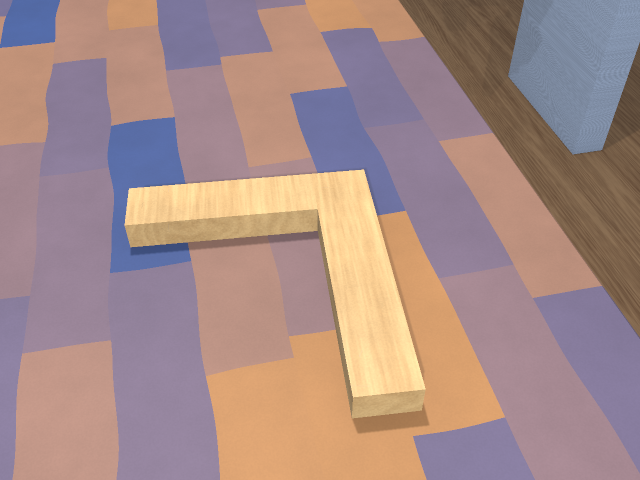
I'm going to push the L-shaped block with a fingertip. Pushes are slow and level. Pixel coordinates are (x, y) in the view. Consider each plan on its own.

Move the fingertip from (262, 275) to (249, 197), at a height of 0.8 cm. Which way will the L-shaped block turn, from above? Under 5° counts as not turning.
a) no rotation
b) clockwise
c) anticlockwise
b

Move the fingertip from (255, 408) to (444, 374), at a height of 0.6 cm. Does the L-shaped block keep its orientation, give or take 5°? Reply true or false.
false

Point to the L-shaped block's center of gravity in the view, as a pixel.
(300, 247)

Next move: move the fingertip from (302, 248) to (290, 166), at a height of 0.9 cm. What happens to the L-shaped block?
It slides along with almost no turn.

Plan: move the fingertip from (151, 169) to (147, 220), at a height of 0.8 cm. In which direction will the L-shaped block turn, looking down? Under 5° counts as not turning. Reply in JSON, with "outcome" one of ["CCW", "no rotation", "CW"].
{"outcome": "CCW"}

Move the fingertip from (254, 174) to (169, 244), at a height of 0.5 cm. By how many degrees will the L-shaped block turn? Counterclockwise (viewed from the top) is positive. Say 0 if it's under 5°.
28

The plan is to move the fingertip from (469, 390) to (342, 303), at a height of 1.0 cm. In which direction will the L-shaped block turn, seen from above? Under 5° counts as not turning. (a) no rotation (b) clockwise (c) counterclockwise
b

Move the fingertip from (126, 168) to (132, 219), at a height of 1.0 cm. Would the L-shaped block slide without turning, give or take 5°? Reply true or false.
false

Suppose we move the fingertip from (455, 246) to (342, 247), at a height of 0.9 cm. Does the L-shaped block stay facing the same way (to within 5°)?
Yes.

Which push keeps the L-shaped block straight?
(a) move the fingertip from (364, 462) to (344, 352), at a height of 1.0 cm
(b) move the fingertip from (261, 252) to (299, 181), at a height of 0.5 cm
(a)
